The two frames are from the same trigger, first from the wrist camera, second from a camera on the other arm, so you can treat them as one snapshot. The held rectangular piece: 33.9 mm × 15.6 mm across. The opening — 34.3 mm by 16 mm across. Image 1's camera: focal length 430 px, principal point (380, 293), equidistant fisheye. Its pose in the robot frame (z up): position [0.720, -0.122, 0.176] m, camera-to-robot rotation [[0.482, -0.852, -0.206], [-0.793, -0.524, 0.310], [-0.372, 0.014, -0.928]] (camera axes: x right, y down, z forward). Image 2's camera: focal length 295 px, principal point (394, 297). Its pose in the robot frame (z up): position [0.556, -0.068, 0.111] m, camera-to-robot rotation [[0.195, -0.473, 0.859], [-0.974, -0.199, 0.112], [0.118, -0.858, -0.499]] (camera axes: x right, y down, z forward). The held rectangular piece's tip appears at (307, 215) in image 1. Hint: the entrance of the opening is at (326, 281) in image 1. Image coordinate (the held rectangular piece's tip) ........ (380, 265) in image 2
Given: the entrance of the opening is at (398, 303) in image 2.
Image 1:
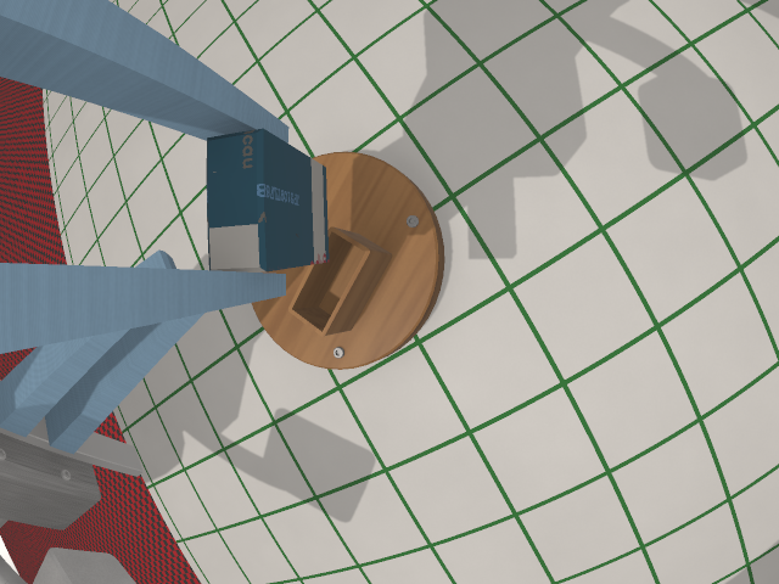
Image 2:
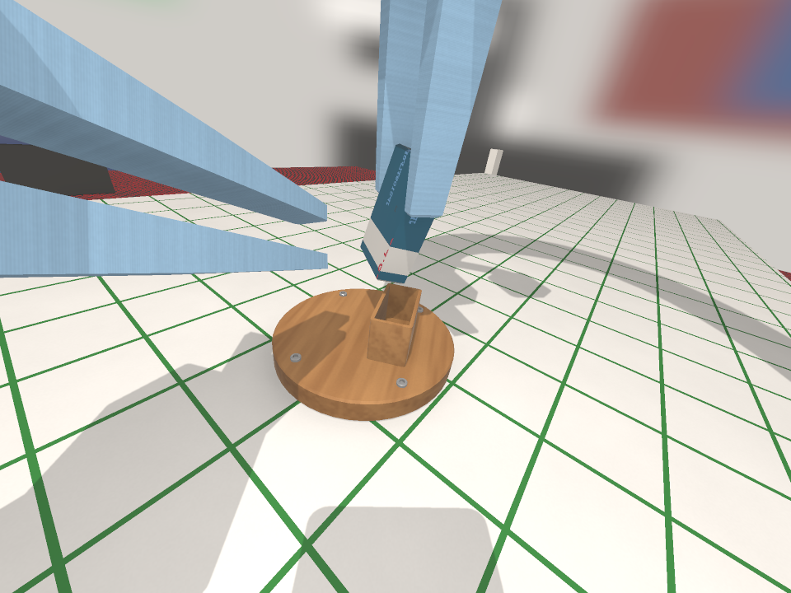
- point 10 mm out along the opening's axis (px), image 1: (313, 281)
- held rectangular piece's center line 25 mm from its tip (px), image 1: (282, 210)
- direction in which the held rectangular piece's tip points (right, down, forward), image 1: [0.15, -0.11, 0.98]
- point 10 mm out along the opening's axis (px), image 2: (401, 285)
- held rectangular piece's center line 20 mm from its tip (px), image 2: (393, 232)
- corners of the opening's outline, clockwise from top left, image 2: (390, 284), (418, 290), (409, 325), (374, 318)
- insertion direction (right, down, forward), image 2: [-0.12, 0.86, 0.50]
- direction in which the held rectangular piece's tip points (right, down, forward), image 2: [-0.36, 0.80, 0.48]
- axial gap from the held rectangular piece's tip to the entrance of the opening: 9.2 mm
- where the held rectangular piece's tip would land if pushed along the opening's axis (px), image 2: (378, 281)
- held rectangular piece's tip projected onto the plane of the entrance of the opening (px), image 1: (320, 219)
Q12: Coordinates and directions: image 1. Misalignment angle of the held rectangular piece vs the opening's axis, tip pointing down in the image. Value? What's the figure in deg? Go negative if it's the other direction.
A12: -3
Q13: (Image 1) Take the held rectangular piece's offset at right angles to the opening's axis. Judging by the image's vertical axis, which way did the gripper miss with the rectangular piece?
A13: Up
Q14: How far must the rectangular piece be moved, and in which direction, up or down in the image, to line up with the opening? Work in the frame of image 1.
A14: 22.9 mm down
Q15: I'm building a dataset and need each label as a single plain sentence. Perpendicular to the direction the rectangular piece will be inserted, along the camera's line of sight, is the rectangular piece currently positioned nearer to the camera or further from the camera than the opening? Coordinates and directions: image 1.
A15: It is positioned further from the camera.
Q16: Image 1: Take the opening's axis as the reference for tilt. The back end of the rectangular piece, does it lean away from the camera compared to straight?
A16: No
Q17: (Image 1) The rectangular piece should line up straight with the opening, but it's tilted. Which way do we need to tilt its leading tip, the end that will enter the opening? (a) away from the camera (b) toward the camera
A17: b
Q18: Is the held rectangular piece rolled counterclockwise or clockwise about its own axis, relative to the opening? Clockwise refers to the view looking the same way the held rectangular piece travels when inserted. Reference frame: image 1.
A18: counterclockwise
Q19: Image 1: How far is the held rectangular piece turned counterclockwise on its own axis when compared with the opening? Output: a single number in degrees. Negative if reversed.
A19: 32
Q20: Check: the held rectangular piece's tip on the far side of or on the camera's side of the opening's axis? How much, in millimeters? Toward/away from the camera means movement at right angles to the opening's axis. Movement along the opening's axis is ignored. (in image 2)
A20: 20.8 mm to the far side
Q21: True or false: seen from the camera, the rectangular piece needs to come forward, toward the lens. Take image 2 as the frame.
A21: True
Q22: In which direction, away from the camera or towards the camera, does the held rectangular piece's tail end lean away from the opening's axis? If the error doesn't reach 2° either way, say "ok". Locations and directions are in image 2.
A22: ok
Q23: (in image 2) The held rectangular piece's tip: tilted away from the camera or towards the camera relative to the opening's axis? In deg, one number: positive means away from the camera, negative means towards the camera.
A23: 0
